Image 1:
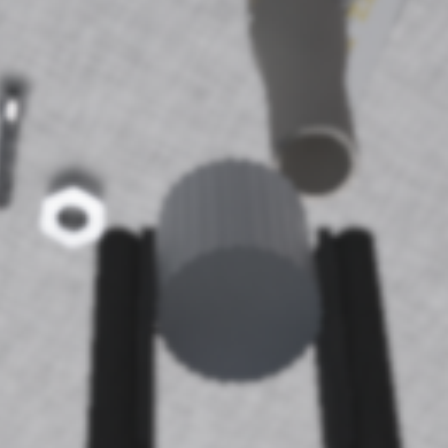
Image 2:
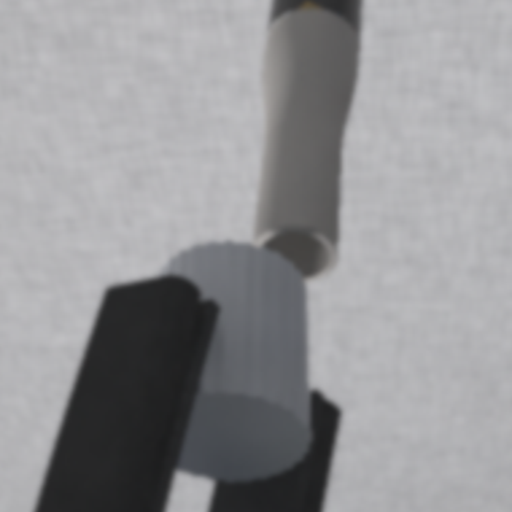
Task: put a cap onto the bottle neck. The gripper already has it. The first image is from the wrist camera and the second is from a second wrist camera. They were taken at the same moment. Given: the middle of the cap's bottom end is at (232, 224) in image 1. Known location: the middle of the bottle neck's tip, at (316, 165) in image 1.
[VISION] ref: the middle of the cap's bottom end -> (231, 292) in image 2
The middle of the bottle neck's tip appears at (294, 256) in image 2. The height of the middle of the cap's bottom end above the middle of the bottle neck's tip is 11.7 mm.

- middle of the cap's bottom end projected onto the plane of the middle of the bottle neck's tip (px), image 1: (230, 168)
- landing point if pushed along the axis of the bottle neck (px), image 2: (241, 208)
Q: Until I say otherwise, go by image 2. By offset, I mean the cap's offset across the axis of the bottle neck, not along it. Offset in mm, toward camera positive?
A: 7 mm
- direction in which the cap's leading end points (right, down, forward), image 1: [0.00, -0.50, 0.87]
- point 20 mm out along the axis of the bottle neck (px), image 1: (328, 264)
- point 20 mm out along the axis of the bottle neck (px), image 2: (286, 403)
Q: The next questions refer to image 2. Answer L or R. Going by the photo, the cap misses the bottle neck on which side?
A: L
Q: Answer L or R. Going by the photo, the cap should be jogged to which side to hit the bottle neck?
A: R
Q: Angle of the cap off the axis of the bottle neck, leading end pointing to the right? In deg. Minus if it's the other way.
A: -3
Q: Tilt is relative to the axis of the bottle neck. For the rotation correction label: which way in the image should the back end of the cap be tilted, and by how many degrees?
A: Left, 3°
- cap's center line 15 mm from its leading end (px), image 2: (226, 417)
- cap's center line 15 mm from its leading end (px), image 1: (237, 302)
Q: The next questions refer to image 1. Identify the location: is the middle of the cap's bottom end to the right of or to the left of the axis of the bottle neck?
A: left
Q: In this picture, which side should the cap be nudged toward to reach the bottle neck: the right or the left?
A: It should be nudged toward the right.
